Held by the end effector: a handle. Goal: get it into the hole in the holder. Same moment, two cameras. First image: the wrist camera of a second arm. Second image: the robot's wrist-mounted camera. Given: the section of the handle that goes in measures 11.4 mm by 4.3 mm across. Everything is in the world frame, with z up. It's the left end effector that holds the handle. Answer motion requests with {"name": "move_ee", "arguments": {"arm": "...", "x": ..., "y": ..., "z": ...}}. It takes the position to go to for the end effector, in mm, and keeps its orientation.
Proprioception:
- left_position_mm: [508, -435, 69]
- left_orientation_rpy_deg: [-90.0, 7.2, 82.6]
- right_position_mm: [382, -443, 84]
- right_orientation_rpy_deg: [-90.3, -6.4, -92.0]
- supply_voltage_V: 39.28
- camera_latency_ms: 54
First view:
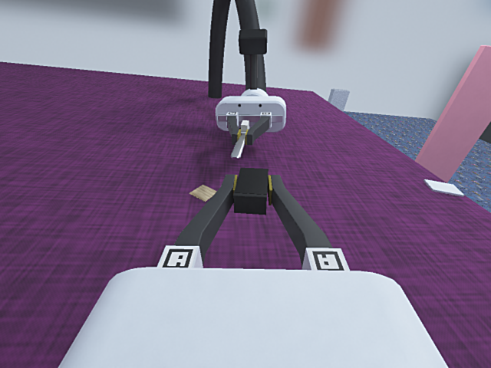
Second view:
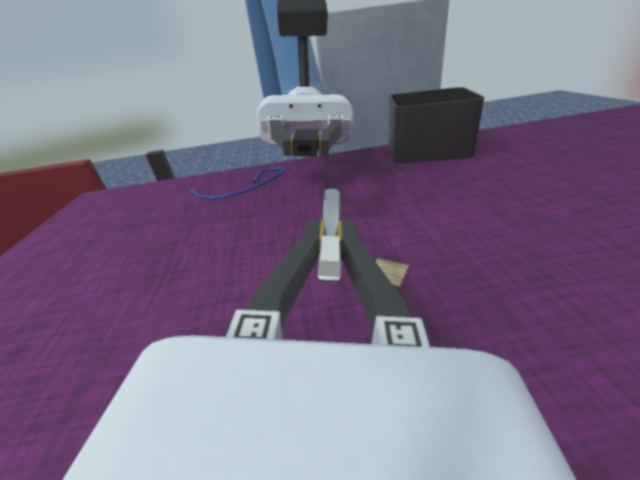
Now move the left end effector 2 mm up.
{"name": "move_ee", "arguments": {"arm": "left", "x": 508, "y": -435, "z": 71}}
